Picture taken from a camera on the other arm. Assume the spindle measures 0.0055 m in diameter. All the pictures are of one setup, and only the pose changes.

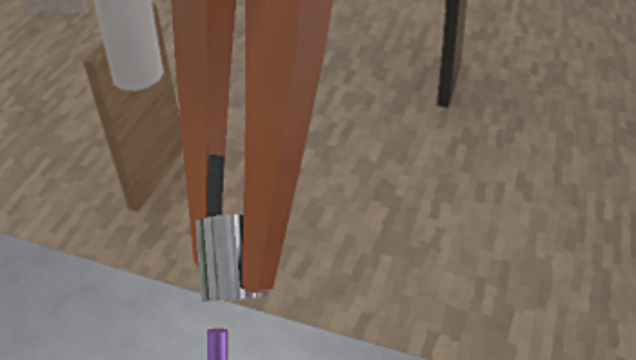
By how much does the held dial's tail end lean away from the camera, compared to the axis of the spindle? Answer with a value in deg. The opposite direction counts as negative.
9
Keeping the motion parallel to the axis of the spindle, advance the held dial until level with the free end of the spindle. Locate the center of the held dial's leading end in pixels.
(235, 328)

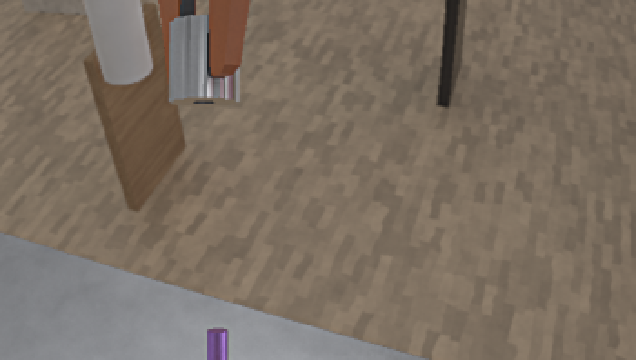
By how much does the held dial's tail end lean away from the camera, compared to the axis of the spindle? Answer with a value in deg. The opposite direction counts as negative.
0
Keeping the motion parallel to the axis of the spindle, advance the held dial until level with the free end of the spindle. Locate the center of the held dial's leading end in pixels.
(204, 329)

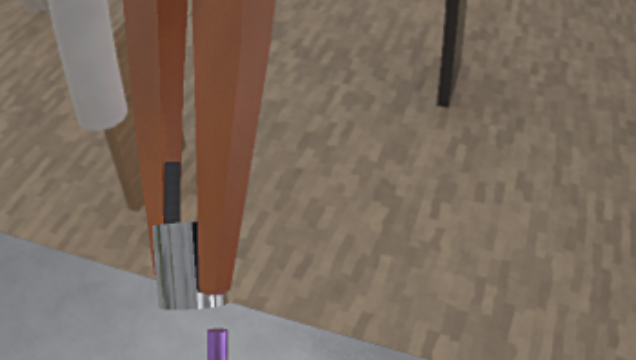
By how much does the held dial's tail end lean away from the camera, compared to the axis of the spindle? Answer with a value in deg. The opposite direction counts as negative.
4
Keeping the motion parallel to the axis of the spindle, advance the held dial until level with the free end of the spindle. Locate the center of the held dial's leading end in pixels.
(193, 331)

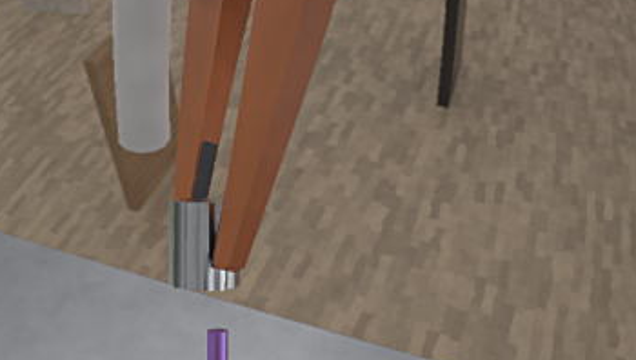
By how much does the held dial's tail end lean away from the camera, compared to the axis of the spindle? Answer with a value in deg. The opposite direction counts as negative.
-4
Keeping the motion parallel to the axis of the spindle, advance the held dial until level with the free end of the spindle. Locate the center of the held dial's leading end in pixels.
(204, 332)

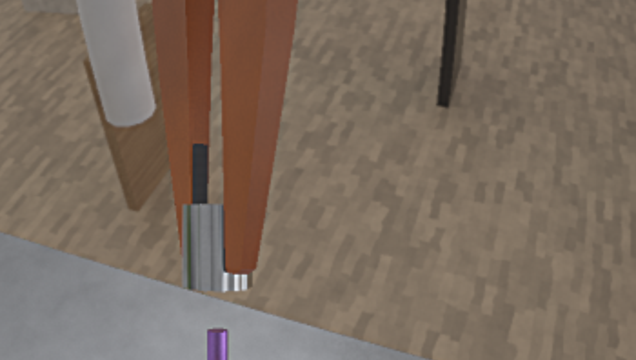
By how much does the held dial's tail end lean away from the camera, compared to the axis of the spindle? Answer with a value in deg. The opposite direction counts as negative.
0
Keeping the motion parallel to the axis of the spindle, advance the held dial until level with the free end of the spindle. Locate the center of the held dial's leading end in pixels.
(217, 330)

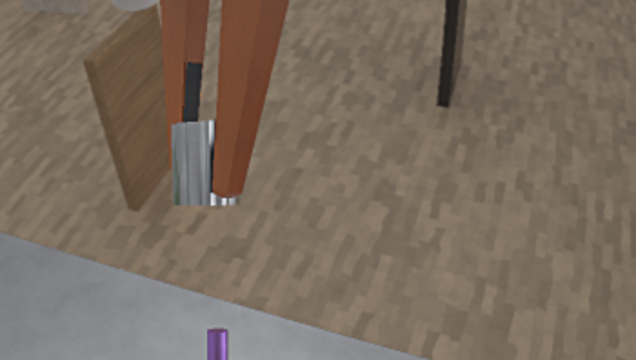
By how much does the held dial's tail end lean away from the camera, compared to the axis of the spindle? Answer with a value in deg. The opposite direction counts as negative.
0
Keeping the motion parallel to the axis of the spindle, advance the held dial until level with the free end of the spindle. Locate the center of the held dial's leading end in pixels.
(207, 326)

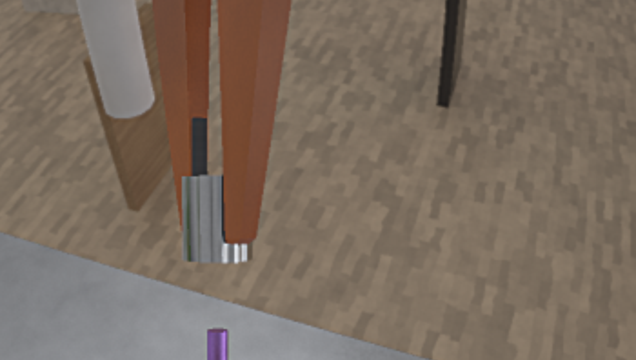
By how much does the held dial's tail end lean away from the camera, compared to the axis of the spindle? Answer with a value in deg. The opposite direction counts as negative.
0
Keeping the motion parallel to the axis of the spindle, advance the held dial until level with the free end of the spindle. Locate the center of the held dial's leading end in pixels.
(217, 330)

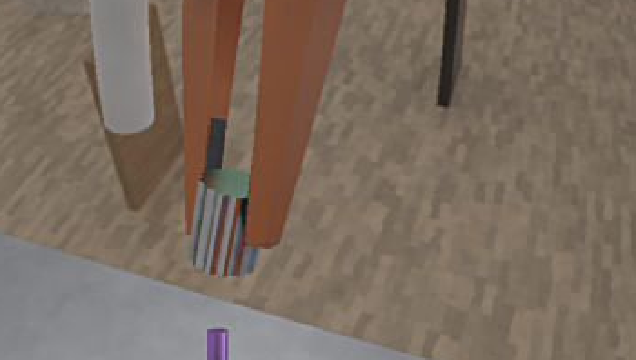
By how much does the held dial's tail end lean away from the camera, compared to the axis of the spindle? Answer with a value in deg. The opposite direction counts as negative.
-24
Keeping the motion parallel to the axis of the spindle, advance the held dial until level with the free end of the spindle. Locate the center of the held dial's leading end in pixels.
(221, 331)
